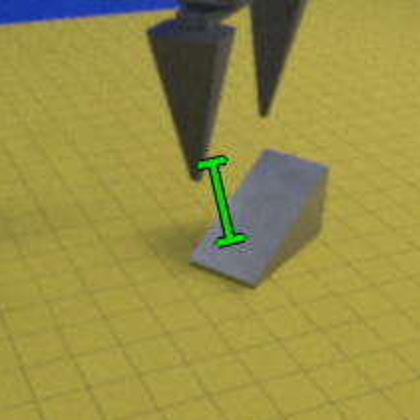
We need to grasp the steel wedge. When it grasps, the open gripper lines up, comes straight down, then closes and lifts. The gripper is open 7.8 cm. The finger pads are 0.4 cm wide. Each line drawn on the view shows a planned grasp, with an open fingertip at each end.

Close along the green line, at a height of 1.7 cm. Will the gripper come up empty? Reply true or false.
true
